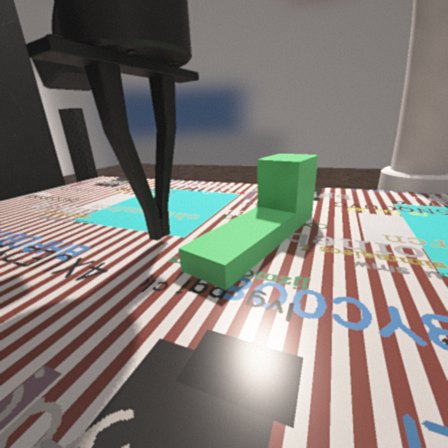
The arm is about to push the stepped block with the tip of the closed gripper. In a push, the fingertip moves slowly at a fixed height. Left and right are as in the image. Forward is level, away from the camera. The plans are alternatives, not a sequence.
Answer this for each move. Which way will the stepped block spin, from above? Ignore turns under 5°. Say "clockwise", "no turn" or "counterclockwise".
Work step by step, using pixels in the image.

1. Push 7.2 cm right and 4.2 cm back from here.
Center of mass: (272, 206)
Path: (160, 236) to (254, 258)
Looking along the push, its line passes 6.3 cm right of the center of mass.
Pushing on the right turns it counterclockwise.
Answer: counterclockwise

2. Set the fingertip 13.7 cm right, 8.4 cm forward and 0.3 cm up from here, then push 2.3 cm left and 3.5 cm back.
Center of mass: (272, 206)
Path: (300, 197) to (287, 208)
The line of the push goes through the center of mass.
That leaves almost no lever to turn it.
Answer: no turn
